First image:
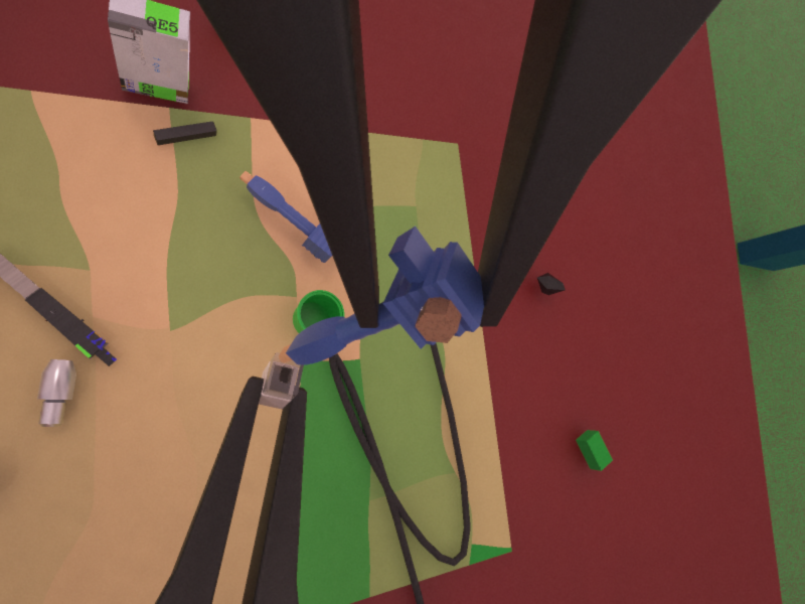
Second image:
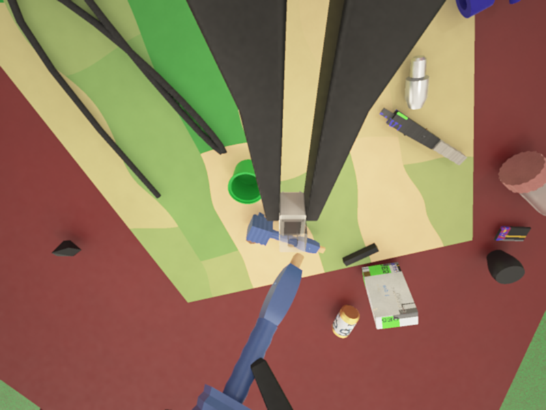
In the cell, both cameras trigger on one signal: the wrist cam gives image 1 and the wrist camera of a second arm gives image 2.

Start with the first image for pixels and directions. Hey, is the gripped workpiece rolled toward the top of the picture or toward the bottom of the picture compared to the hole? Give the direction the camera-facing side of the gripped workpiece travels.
up

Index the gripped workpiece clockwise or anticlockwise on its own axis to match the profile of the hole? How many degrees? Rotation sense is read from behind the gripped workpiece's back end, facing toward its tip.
anticlockwise, 20 degrees

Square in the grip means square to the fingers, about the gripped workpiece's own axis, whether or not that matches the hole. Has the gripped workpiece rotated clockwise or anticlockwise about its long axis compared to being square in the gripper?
clockwise

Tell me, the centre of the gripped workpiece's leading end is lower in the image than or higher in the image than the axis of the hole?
higher

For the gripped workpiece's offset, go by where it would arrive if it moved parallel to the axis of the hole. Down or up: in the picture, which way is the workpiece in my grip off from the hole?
up
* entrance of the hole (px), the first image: (286, 373)
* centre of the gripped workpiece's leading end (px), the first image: (284, 354)
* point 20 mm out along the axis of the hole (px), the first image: (300, 355)
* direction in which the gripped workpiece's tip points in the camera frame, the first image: [-0.78, 0.31, 0.54]
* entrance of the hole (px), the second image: (293, 243)
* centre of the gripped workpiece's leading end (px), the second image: (298, 256)
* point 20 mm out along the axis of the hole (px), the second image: (295, 288)
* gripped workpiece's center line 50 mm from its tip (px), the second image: (241, 378)
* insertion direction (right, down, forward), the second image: [0.00, -0.77, 0.64]
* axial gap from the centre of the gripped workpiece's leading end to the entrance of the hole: 0.29 cm
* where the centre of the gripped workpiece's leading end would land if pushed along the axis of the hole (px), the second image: (298, 250)
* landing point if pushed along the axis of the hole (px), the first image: (282, 357)

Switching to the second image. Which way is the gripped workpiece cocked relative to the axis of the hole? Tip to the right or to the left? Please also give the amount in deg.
right, 26 degrees
